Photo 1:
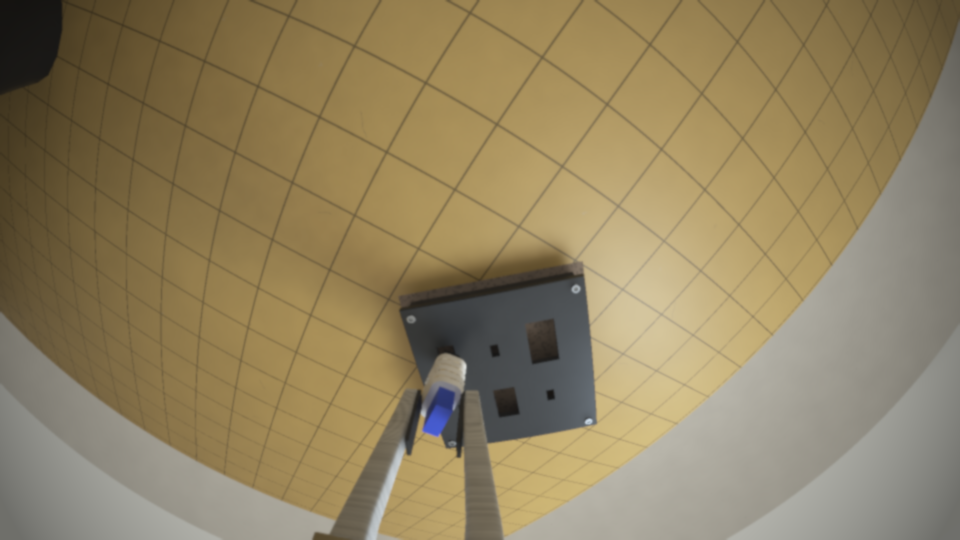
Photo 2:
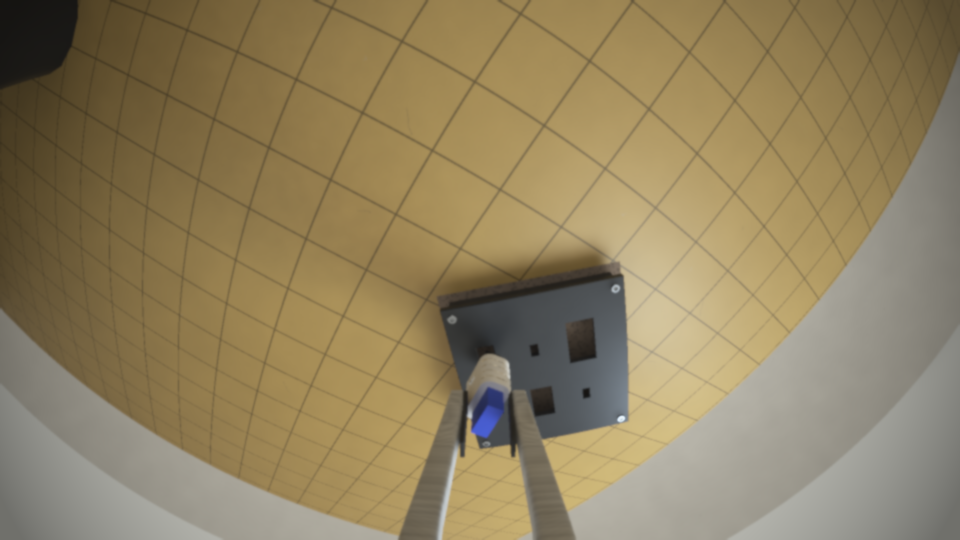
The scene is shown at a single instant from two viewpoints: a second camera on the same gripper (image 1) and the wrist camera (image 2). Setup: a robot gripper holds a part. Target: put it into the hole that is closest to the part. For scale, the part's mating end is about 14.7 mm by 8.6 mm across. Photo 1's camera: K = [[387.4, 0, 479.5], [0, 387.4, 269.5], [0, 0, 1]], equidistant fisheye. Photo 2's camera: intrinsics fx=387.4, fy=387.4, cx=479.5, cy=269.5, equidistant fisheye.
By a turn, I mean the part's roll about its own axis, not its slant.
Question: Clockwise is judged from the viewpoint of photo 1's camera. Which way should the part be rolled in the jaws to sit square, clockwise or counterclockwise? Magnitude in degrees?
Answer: Counterclockwise, 25 degrees
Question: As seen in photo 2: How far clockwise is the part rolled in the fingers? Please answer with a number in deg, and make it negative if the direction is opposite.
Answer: 25
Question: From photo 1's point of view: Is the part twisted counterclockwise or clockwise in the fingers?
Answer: Clockwise
